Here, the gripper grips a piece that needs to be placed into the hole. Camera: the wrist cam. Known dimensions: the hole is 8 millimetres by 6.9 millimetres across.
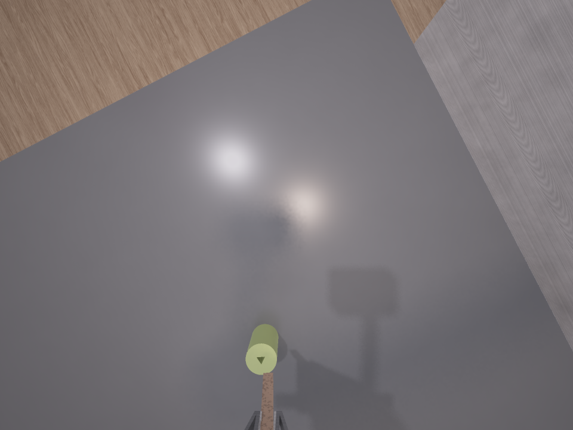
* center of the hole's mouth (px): (260, 359)
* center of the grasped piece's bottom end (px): (268, 375)
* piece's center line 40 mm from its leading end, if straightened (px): (262, 426)
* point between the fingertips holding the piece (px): (268, 415)
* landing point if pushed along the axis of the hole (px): (271, 347)

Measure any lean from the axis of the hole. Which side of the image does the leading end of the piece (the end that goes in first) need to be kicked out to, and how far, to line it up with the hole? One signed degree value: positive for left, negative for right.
-4°

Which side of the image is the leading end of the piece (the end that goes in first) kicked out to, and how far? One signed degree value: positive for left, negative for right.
4°

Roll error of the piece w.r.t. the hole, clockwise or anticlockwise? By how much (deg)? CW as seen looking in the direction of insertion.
Can't tell exactly from this view: somewhere between 22° clockwise and 7° anticlockwise. I'd look again from closer, or from another side.

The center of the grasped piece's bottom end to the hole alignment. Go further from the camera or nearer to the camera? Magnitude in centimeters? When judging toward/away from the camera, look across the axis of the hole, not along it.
further, 1.24 cm
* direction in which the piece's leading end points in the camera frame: [-0.07, 0.00, 1.00]
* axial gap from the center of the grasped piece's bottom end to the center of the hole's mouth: 3.51 cm
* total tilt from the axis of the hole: 4°
